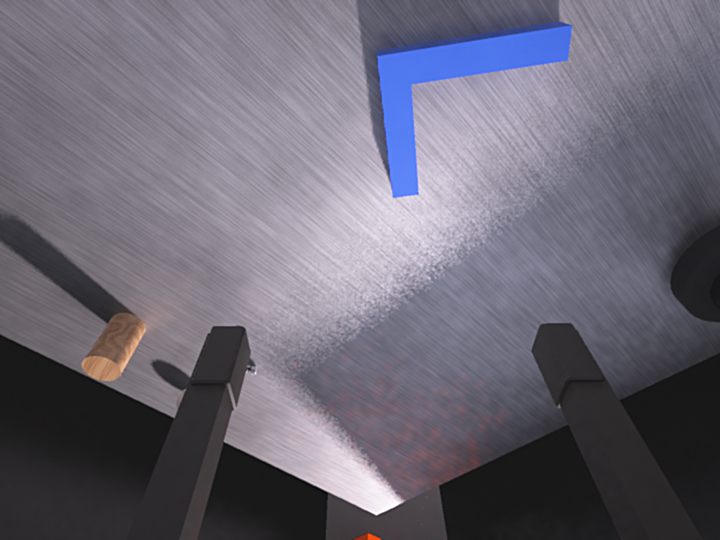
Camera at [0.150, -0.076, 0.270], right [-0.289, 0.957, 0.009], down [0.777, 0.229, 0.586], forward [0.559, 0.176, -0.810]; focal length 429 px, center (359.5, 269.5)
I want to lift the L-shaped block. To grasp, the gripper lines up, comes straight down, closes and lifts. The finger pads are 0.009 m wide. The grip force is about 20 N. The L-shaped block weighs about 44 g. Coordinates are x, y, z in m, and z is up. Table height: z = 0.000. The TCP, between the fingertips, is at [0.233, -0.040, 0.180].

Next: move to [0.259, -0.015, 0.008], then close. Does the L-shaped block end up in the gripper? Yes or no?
Yes
